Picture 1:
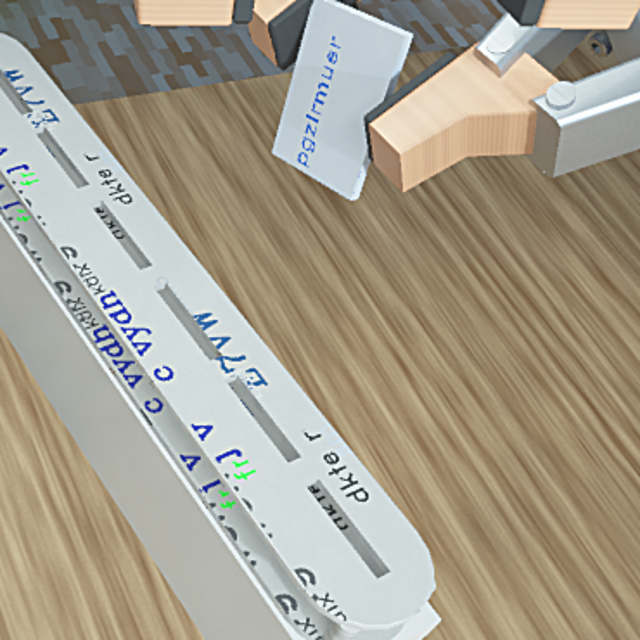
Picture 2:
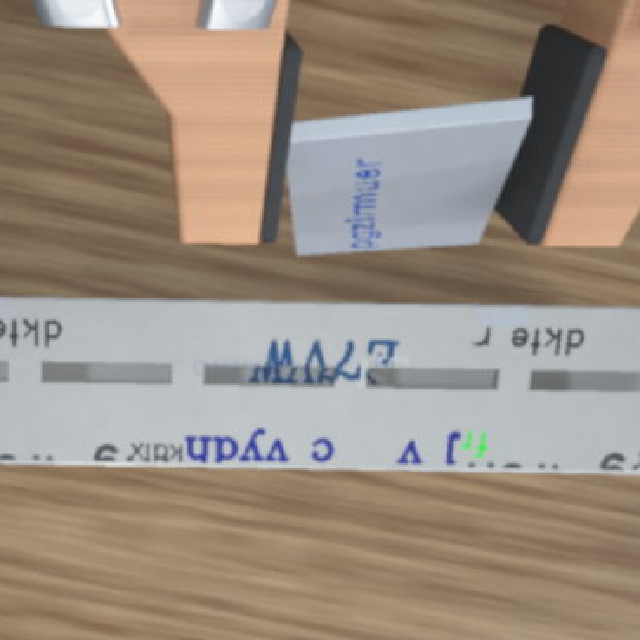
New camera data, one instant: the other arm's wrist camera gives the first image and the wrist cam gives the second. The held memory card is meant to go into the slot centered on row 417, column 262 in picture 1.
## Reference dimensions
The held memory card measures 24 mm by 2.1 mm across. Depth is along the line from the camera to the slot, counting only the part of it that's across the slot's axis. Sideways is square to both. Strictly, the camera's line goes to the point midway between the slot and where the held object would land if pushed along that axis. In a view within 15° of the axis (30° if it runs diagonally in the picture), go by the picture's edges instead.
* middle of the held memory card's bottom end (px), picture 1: (313, 175)
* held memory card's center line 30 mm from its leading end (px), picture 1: (358, 24)
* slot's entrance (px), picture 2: (432, 378)
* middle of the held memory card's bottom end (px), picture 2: (385, 242)
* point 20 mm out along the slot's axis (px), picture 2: (475, 372)
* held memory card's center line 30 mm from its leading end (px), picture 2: (402, 129)
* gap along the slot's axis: 46 mm
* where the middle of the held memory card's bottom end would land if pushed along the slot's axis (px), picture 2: (309, 293)
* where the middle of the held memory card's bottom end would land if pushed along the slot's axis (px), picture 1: (254, 320)
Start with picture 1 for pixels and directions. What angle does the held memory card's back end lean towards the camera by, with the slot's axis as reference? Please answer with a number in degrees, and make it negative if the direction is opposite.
-17
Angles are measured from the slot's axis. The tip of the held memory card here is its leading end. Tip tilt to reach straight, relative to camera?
17° away from the camera.
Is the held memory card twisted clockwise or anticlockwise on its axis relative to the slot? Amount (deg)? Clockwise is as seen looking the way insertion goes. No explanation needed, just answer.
0°
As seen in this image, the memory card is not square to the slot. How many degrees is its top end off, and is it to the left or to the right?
6 degrees, to the left
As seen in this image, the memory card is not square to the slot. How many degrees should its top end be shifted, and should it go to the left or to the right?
6 degrees, to the right
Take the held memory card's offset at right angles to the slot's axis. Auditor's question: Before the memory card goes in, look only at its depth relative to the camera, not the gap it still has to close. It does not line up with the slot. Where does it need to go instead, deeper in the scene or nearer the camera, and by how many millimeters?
Nearer the camera, 27 mm
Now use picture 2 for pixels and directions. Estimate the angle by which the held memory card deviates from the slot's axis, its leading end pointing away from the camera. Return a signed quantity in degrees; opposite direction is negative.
11
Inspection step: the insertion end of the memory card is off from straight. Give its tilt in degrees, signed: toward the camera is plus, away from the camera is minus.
-11°
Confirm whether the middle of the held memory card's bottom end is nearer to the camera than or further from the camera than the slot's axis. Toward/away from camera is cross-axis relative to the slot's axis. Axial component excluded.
nearer
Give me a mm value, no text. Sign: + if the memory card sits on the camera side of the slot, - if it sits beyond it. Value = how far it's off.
18
